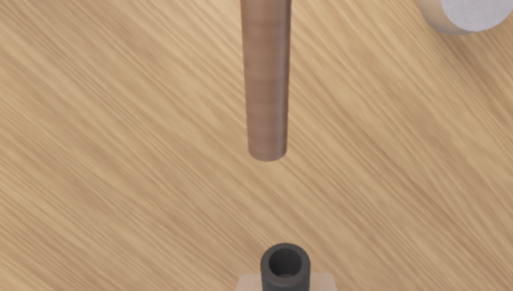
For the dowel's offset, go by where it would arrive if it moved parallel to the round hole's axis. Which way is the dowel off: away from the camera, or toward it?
away
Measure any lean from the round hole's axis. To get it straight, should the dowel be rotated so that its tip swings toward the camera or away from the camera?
Toward the camera
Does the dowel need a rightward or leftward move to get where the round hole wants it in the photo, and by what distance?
Rightward, 2.6 mm
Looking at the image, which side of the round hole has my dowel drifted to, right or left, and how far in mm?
Left, 2.6 mm
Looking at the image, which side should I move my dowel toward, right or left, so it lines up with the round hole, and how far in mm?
Right, 2.6 mm
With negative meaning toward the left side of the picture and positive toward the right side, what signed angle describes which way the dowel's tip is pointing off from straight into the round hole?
-1.9°
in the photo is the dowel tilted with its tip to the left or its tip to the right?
left
